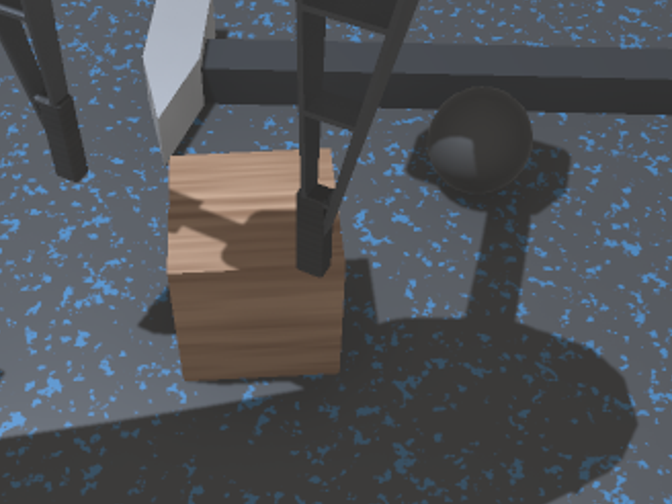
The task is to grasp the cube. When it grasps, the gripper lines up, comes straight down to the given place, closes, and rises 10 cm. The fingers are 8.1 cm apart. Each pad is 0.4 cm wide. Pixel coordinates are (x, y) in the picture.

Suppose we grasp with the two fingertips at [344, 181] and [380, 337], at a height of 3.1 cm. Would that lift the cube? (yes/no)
no
